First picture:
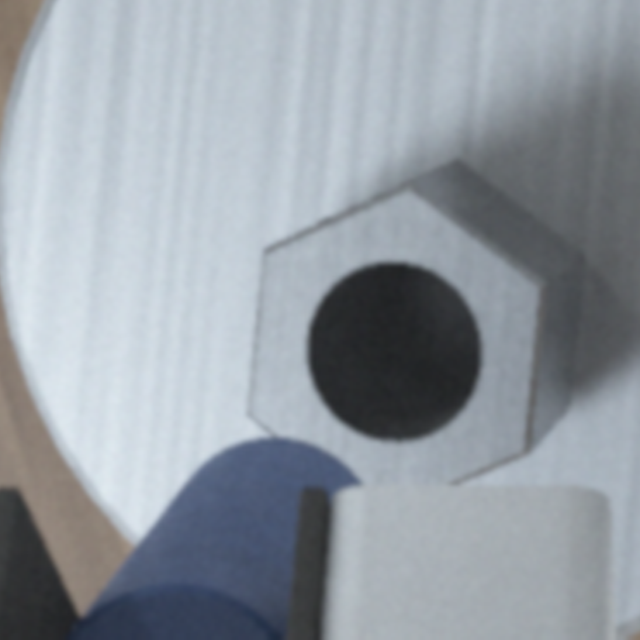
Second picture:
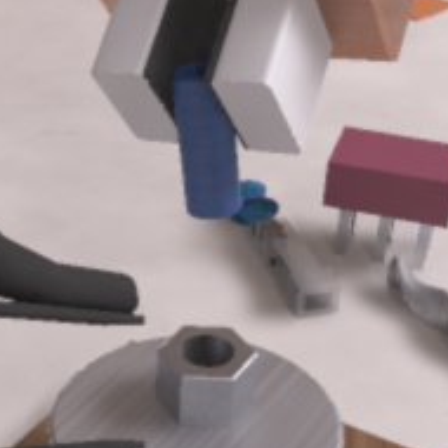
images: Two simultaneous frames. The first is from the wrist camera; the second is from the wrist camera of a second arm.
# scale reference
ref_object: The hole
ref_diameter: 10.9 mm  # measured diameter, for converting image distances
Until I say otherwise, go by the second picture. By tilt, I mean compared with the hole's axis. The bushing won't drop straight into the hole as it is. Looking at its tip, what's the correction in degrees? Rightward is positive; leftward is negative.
-7.9°

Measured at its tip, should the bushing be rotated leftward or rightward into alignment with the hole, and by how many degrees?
Leftward, 7.9°

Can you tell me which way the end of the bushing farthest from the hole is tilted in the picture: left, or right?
Left

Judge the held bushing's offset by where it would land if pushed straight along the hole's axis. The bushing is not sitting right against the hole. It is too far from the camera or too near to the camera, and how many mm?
Too far from the camera, by 4.1 mm.

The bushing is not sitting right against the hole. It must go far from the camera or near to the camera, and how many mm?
Near to the camera, by 4.1 mm.

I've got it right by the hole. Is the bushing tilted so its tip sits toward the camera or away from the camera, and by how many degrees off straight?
Tip toward the camera, 3.4°

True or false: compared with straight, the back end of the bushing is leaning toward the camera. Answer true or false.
false

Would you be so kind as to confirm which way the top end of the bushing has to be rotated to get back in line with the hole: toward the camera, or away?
Toward
